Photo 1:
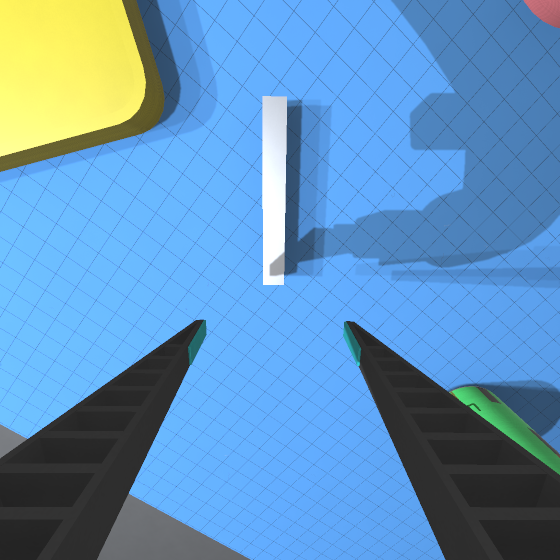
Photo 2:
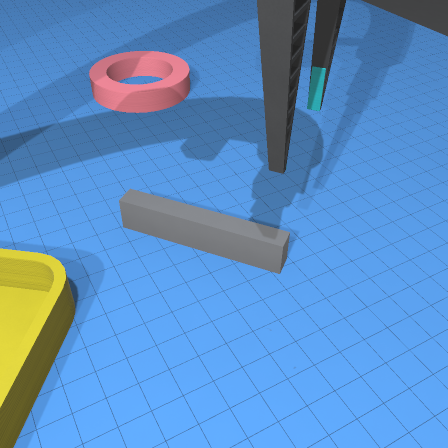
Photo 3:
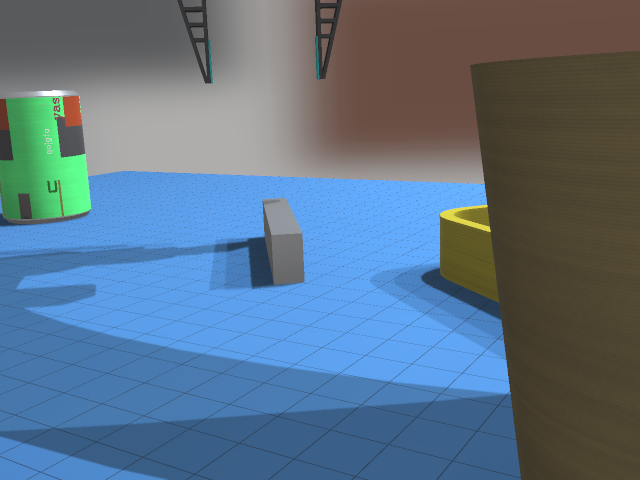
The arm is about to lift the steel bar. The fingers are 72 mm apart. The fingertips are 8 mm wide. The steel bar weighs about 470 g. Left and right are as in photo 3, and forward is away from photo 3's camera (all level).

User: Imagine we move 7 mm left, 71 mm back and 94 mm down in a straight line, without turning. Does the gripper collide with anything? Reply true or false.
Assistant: false
